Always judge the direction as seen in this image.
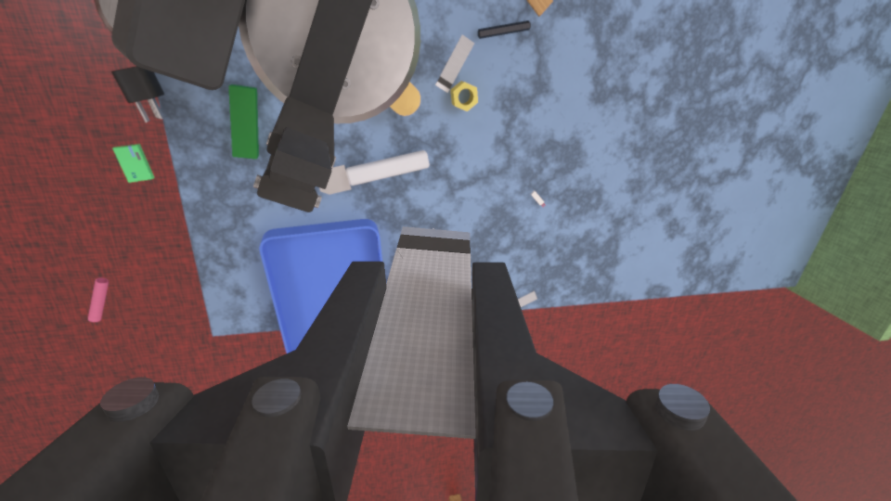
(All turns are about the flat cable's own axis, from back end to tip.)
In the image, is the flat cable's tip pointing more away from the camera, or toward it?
Away
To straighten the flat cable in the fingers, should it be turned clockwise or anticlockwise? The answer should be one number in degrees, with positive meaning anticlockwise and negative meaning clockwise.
5
